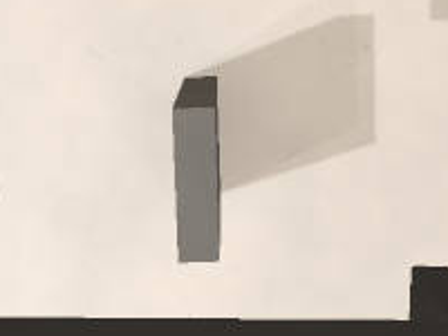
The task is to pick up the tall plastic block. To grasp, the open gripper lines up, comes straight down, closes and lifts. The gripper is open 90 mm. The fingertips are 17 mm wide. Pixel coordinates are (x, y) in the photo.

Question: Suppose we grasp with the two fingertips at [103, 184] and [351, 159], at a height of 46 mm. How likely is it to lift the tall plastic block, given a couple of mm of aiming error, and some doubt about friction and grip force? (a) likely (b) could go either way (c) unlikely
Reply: a
